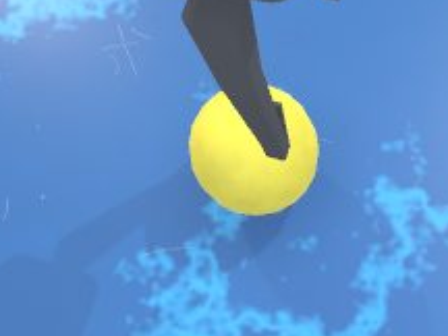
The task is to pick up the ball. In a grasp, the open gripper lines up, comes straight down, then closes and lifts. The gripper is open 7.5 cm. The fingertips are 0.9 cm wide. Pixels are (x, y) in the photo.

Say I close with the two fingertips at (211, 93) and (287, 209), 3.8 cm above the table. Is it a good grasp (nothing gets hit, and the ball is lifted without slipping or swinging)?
Yes
